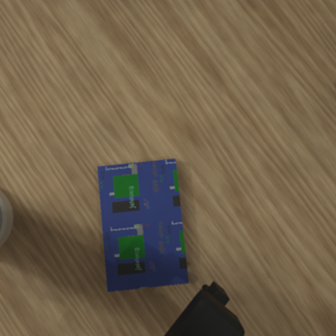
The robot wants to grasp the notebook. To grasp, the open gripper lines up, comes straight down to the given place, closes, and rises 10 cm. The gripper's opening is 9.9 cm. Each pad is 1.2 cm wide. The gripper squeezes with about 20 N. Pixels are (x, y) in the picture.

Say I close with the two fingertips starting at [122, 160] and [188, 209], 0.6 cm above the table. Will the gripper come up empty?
Yes
